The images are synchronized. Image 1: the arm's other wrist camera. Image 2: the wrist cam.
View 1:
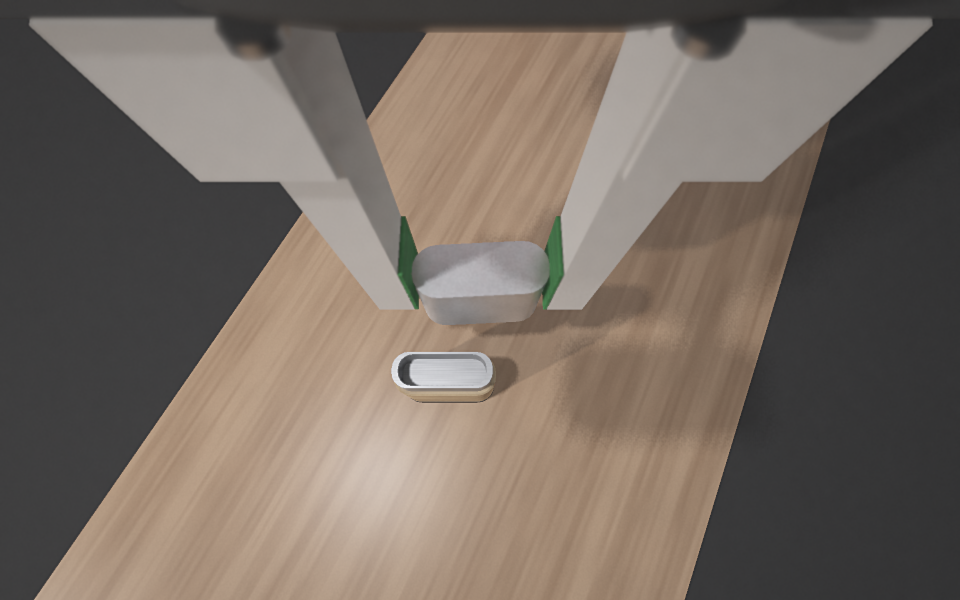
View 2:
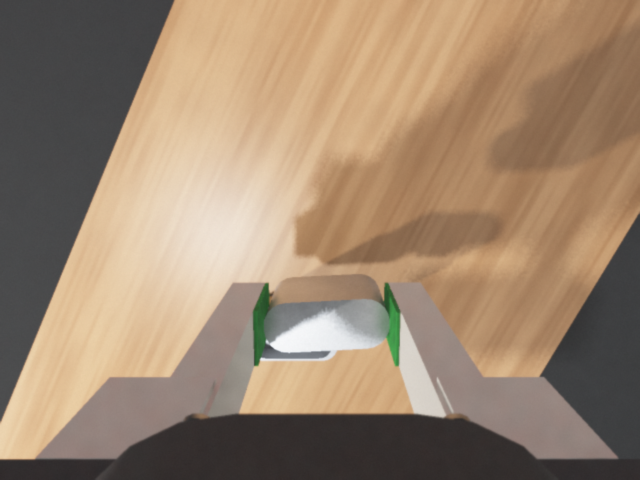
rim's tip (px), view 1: [442, 369]
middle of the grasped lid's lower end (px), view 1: [480, 301]
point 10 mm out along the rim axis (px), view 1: [439, 365]
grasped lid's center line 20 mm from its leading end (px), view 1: [480, 281]
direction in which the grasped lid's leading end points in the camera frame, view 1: [0.00, 0.30, 0.96]
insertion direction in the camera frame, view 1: [0.00, 0.30, 0.96]
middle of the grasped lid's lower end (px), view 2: [326, 296]
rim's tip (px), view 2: [291, 345]
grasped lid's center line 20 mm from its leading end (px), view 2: [326, 314]
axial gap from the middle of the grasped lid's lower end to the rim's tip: 8.5 mm
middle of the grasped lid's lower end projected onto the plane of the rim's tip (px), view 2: [326, 289]
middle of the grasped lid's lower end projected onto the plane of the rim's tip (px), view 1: [480, 308]

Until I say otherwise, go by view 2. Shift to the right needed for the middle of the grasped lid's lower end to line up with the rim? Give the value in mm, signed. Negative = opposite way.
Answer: -11.3

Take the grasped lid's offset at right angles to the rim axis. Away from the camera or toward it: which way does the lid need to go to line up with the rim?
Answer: away

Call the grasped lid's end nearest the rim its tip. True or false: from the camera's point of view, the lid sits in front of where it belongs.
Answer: True

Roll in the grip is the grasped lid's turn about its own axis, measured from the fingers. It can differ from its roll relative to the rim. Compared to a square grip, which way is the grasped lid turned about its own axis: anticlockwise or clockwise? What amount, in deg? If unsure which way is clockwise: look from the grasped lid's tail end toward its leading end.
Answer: 3 deg anticlockwise

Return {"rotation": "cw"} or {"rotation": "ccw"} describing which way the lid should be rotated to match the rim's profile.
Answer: {"rotation": "cw"}
